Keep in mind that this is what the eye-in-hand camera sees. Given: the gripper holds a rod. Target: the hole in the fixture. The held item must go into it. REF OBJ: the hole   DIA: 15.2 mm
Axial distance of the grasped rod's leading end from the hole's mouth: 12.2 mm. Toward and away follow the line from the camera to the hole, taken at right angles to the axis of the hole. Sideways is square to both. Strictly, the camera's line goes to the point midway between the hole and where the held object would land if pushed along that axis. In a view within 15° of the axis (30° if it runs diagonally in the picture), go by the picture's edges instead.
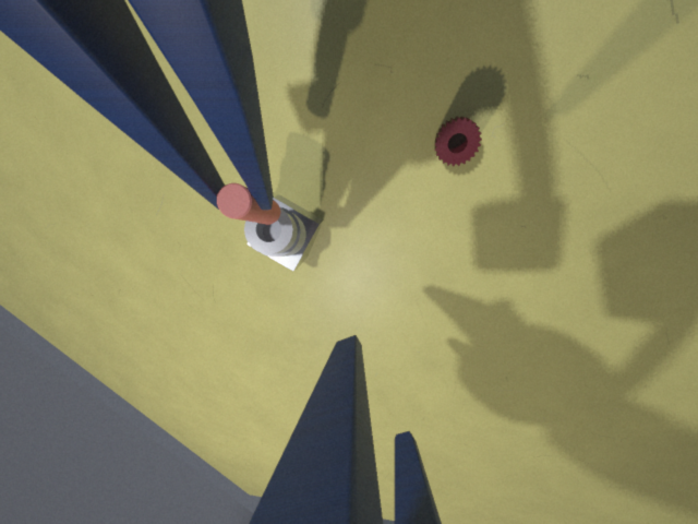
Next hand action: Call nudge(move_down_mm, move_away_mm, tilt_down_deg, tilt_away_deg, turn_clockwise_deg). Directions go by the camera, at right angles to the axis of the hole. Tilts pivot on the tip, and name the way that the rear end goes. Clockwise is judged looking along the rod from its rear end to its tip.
nudge(9.5, 0.4, -4, 1, 0)
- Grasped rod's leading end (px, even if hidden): (268, 211)
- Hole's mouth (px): (268, 229)
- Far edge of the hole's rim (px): (256, 224)
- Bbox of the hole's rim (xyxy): [255, 216, 281, 242]
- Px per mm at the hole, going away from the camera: 1.7
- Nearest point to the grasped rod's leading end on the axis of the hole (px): (261, 227)
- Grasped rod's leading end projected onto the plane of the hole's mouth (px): (275, 215)
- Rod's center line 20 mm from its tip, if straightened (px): (254, 204)
